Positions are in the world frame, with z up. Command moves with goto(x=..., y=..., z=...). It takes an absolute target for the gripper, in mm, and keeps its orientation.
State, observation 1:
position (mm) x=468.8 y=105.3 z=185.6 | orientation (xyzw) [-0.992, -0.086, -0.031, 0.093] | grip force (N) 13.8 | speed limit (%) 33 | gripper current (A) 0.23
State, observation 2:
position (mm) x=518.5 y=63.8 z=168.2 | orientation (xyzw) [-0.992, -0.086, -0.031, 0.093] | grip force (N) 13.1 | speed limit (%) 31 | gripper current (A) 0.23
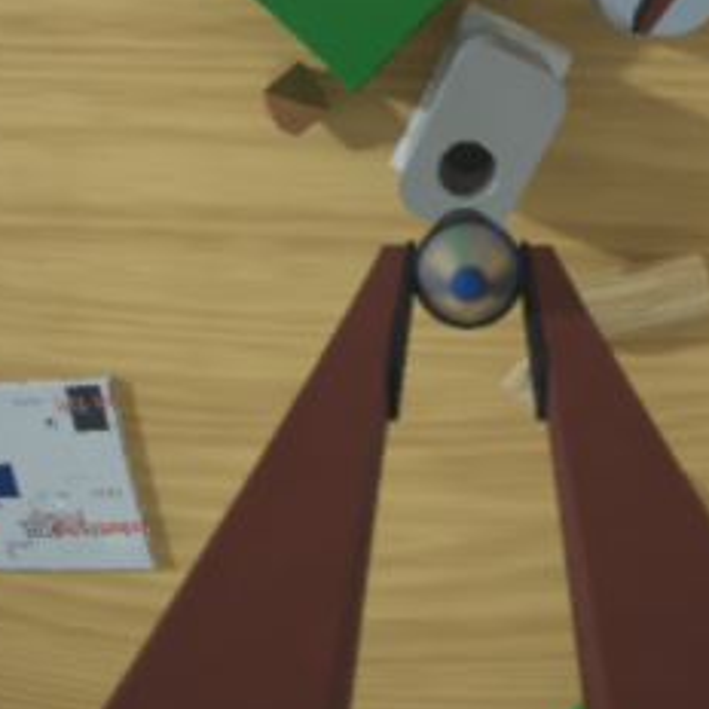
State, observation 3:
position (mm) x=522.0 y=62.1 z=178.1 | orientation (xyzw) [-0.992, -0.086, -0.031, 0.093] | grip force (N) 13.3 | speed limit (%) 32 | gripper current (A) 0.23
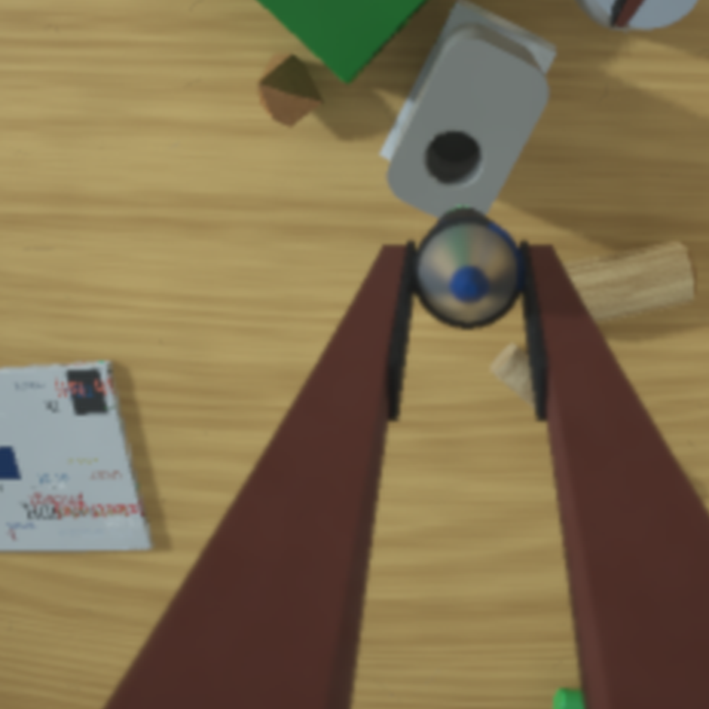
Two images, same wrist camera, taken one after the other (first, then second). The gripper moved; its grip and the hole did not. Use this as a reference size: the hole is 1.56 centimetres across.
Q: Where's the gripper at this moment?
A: x=522.0 y=62.1 z=178.1
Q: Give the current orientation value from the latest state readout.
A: [-0.992, -0.086, -0.031, 0.093]
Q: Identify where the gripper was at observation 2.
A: x=518.5 y=63.8 z=168.2
